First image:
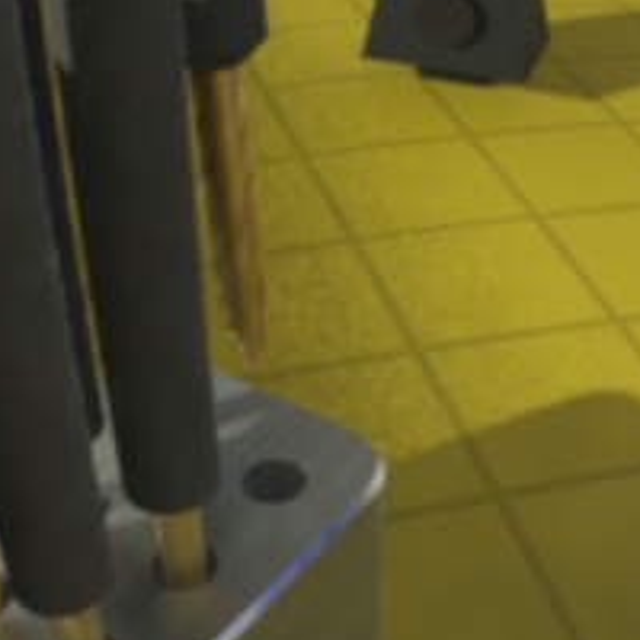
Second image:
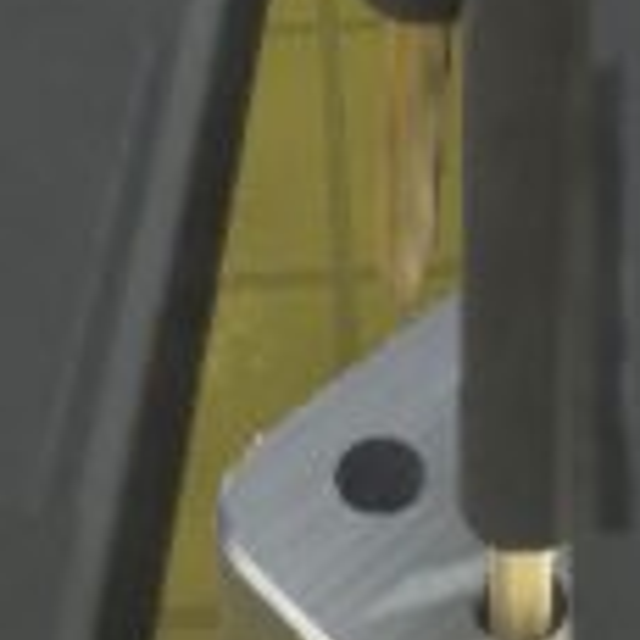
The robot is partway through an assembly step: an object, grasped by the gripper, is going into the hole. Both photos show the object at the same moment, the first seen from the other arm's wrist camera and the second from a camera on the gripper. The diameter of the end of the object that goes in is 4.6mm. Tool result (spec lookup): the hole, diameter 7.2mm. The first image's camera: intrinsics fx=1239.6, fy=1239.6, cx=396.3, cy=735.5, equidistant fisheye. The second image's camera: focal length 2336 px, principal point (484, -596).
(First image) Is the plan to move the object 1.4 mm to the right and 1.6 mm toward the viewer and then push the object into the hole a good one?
Not yet. That move goes the wrong way. Tilt the object's upper end 3.1° to the right and 3.9° toward the viewer, pivoting on its tip. Shift the object 1.4 mm to the right and 1.6 mm away from the viewer. Then push it straight in.
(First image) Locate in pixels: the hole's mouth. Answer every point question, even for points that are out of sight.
(273, 481)
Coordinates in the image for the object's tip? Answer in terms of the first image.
(253, 371)
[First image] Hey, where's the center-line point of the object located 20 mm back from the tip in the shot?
(230, 191)
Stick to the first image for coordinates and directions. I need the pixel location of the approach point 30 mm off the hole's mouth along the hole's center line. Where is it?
(260, 248)
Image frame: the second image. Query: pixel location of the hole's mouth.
(380, 475)
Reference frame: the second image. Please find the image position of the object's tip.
(400, 308)
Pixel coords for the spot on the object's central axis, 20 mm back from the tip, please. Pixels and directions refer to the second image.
(413, 125)
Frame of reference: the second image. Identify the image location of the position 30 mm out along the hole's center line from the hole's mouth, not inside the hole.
(378, 192)
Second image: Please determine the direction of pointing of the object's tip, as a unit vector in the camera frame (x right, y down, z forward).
[-0.06, 0.85, 0.52]
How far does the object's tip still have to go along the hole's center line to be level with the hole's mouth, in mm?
16.6 mm
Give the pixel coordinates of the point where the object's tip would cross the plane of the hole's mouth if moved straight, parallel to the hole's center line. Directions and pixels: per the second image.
(400, 459)
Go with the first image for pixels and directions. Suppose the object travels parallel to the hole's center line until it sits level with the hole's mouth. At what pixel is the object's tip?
(261, 492)
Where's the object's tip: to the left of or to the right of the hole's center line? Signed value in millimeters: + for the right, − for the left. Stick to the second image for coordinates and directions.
1.6
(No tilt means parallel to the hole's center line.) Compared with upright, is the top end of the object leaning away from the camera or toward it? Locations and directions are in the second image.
toward
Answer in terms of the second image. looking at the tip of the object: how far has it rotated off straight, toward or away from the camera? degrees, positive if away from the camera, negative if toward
+4.3°
